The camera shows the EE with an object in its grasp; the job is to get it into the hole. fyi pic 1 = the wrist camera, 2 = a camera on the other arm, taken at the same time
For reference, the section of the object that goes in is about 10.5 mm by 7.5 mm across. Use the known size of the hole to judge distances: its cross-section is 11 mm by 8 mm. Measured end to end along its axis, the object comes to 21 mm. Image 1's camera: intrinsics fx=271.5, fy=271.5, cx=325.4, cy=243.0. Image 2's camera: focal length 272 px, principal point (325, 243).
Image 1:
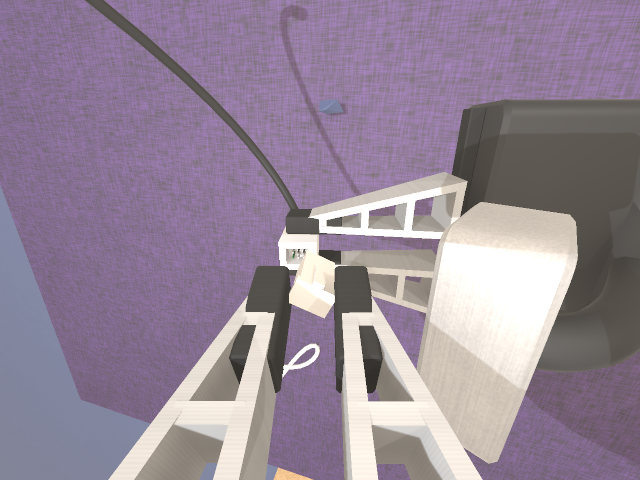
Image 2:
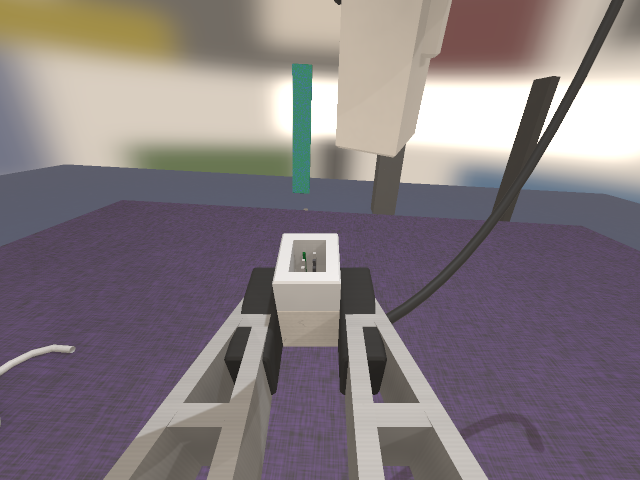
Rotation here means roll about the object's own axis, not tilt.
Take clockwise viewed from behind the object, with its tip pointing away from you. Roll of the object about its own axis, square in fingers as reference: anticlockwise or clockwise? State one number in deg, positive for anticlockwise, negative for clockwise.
-27

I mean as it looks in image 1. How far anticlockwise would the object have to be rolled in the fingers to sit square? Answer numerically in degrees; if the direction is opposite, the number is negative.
+27
